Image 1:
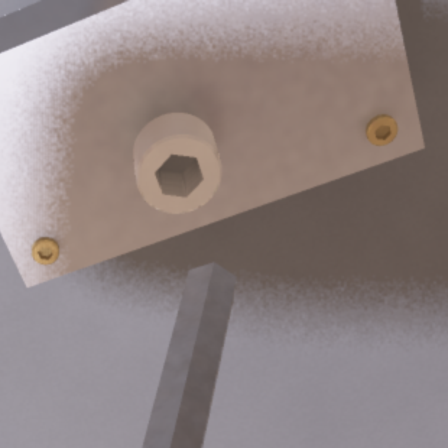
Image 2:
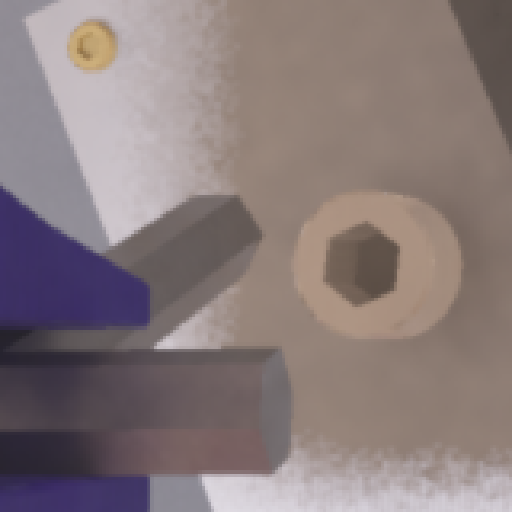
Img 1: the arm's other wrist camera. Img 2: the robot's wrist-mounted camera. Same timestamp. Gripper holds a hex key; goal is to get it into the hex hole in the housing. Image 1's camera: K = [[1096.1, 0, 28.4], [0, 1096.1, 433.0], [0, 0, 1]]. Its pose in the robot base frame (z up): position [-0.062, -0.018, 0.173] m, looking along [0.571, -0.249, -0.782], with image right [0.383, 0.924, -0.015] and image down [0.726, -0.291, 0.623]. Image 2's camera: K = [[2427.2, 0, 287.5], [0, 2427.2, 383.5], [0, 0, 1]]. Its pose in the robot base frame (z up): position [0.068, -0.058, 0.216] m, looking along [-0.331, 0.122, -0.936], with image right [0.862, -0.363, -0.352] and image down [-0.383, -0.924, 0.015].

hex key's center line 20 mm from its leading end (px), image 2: [133, 295]
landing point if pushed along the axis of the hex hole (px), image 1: [187, 174]
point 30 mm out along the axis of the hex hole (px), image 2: [225, 251]
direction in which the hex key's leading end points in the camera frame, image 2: [0.25, -0.25, 0.94]
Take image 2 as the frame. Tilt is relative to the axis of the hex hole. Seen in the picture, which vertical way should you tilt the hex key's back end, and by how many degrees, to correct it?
Up, 13°
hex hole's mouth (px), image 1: [179, 176]
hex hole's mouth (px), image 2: [361, 264]
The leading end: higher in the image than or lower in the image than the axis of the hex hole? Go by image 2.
higher
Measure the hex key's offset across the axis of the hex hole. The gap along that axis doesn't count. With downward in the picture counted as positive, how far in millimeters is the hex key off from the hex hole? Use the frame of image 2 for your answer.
-1.1 mm
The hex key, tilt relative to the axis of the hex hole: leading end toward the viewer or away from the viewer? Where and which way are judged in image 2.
away
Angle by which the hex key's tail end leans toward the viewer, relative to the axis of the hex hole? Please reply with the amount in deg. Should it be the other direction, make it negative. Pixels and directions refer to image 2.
7
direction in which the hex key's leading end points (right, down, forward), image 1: [0.25, -0.67, 0.69]
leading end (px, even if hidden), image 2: [220, 234]
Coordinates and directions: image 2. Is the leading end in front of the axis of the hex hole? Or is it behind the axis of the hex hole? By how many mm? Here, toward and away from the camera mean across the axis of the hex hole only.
0.4 mm behind
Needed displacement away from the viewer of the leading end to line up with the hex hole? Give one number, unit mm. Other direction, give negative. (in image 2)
-0.4
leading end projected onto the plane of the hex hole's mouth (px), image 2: [358, 250]
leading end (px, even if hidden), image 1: [211, 282]
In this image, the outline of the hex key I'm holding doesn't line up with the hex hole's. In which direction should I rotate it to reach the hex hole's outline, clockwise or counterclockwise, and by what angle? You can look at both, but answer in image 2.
Counterclockwise, 23°.
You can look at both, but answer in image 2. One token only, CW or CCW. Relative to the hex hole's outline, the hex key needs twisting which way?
CCW
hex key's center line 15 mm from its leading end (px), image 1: [193, 359]
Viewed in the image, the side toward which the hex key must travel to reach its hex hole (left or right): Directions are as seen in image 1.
Left
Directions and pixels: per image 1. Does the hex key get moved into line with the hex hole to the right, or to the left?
left
